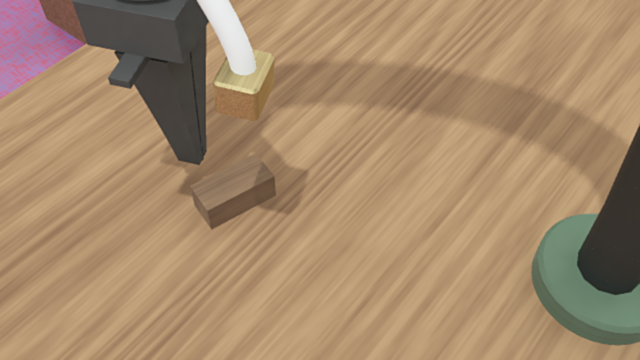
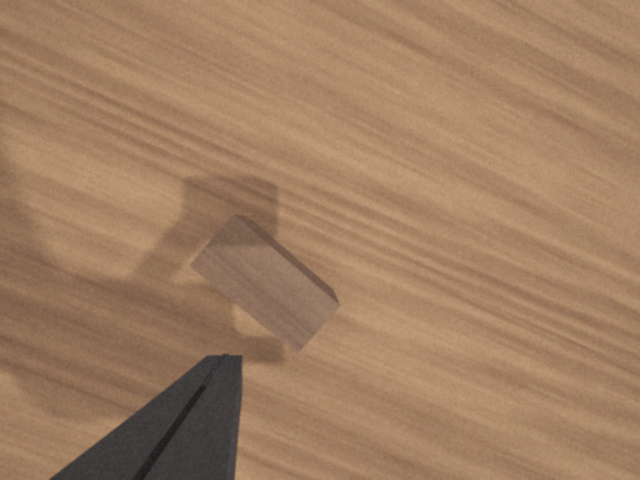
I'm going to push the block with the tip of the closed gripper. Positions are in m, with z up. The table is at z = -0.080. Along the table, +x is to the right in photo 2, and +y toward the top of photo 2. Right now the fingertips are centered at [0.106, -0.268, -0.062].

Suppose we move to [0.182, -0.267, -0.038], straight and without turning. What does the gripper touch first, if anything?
Nothing

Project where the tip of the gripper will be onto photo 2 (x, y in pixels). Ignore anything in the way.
[436, 405]

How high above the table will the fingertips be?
0.042 m
